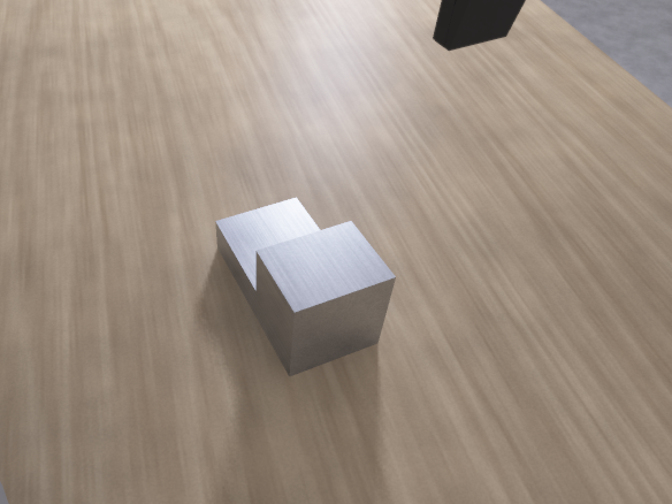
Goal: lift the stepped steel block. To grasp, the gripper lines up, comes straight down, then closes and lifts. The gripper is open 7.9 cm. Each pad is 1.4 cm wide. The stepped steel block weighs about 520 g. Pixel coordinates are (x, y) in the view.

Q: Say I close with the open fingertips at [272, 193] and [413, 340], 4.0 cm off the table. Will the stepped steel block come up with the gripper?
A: No
